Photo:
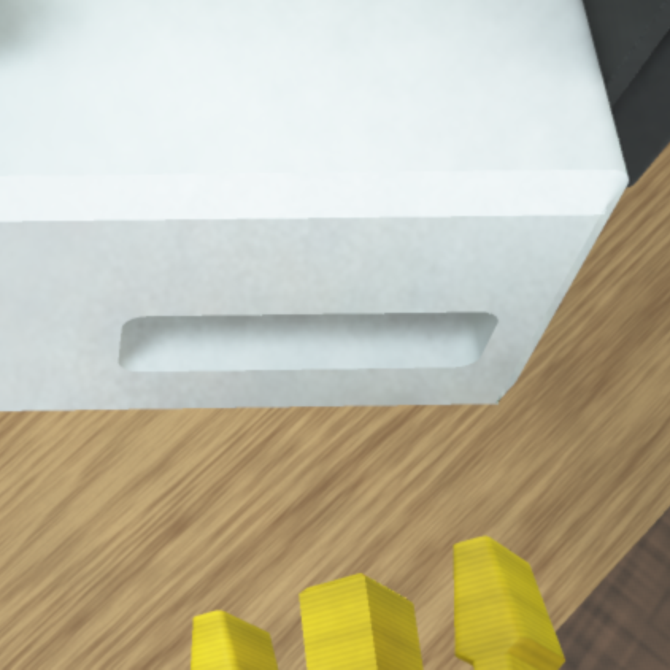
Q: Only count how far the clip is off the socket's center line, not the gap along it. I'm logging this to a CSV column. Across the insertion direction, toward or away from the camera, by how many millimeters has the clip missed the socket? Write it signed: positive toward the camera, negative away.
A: -5.6
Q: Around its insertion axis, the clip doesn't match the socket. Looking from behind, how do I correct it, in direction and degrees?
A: Clockwise by 39.0°
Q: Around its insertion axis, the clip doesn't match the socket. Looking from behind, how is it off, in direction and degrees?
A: Counter-clockwise by 39.0°
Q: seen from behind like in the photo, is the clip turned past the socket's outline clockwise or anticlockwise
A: anticlockwise
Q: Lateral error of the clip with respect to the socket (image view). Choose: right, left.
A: Right
